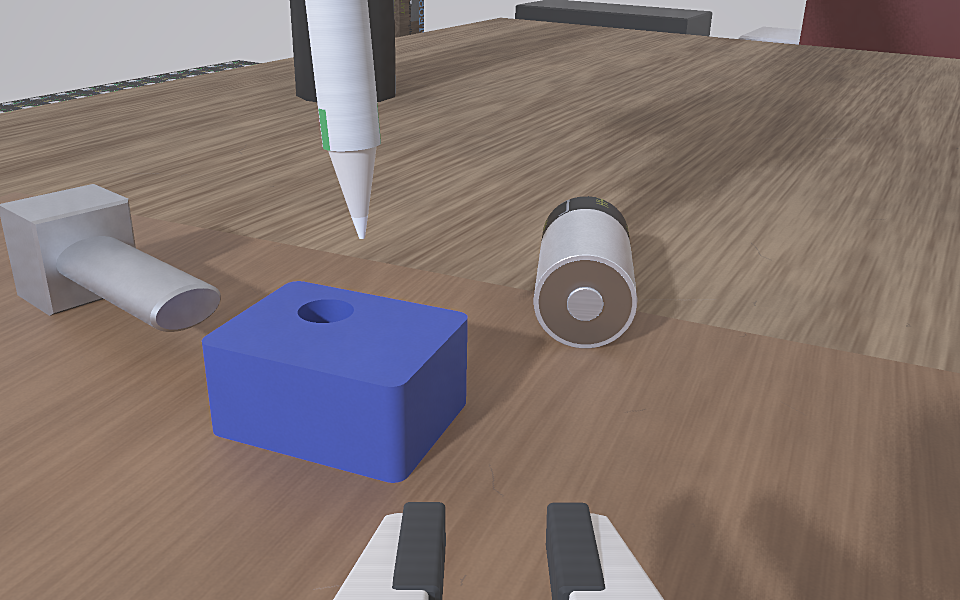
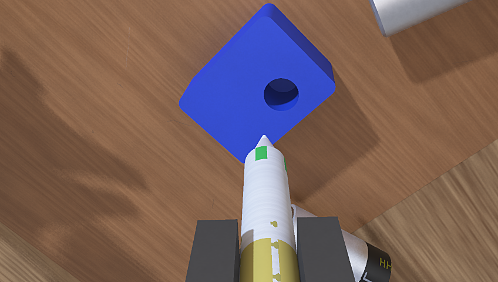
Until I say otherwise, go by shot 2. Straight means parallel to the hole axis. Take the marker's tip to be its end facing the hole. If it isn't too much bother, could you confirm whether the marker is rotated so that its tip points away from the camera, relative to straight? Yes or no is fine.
Yes

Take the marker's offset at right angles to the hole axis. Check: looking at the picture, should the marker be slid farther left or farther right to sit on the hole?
Farther right

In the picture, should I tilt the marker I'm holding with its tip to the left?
No

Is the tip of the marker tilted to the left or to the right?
The tip is tilted to the left.

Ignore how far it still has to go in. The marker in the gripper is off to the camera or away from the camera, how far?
Away from the camera, 10 mm.

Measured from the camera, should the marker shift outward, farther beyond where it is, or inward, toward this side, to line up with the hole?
Inward

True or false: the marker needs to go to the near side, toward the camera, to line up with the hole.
True
